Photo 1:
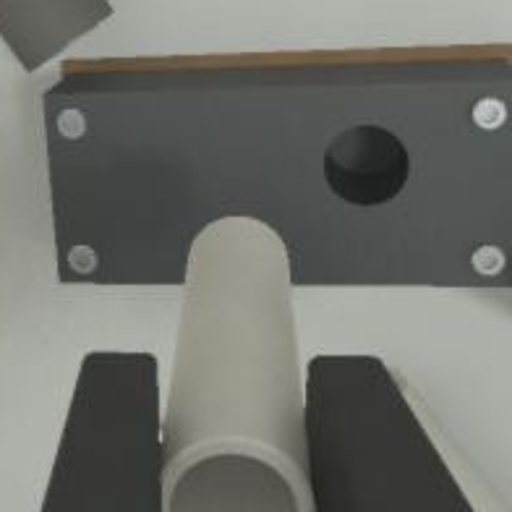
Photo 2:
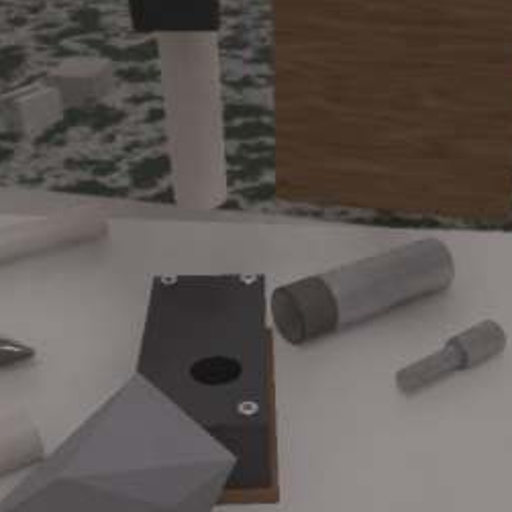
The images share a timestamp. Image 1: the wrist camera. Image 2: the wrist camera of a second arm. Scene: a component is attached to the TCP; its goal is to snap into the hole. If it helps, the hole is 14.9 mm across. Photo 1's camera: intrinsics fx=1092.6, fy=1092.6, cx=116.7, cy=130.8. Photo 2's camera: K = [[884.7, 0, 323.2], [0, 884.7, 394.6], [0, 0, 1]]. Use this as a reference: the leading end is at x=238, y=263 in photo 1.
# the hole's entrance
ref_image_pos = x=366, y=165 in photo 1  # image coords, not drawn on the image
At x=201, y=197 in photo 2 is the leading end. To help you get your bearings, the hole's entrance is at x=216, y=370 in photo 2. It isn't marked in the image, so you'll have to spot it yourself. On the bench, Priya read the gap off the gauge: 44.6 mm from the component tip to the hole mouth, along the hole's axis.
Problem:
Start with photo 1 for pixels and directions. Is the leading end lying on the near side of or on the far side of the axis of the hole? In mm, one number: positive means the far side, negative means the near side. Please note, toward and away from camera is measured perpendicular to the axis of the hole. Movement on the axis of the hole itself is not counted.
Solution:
+4.5
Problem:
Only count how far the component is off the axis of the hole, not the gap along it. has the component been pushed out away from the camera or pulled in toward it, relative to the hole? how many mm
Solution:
pushed out away from the camera, 4.5 mm
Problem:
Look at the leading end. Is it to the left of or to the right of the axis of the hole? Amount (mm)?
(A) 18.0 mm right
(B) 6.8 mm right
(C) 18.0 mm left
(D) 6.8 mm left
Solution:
C
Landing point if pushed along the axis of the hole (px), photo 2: x=211, y=336
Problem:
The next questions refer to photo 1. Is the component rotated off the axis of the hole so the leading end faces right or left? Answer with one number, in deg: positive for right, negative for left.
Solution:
-5
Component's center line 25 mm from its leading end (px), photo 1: x=236, y=336
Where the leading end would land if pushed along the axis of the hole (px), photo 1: x=261, y=177
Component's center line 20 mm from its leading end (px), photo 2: x=195, y=126
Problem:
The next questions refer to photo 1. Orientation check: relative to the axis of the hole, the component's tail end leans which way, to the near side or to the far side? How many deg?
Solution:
0 degrees
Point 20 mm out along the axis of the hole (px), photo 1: x=368, y=198
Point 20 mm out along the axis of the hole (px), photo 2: x=211, y=309
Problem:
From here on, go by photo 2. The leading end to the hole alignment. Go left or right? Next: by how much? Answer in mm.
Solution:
Right, 0.6 mm
